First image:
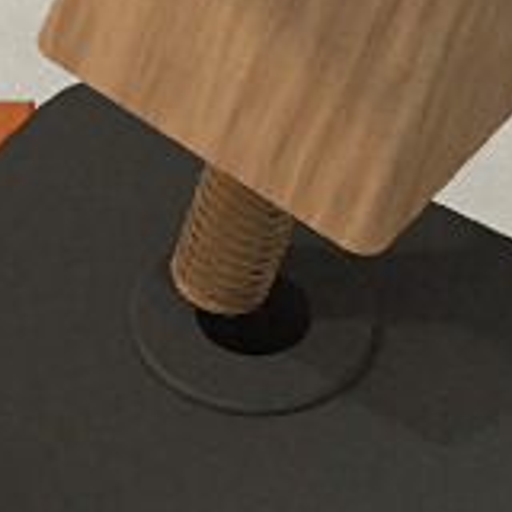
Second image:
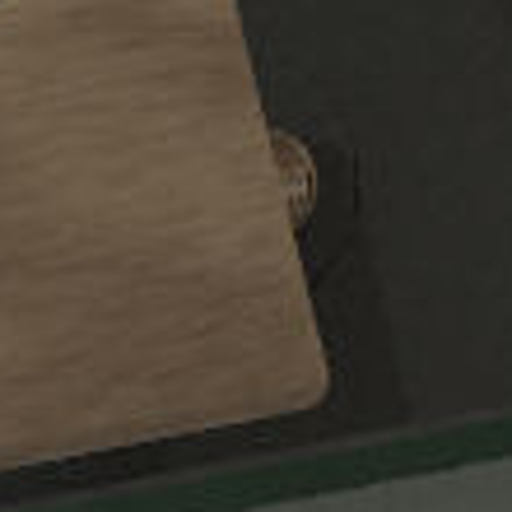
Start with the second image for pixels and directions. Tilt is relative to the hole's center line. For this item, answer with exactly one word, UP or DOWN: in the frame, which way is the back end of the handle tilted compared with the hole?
DOWN
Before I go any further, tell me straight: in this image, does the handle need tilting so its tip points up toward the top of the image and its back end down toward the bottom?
No
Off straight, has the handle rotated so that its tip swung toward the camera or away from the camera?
Toward the camera
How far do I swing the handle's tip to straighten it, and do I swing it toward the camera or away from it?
6.2°, away from the camera
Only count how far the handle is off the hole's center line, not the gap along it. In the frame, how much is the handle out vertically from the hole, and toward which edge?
0.6 mm, toward the top edge
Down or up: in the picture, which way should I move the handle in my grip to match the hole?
down
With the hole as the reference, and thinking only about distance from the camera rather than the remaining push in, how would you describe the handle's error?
Closer to the camera than the target
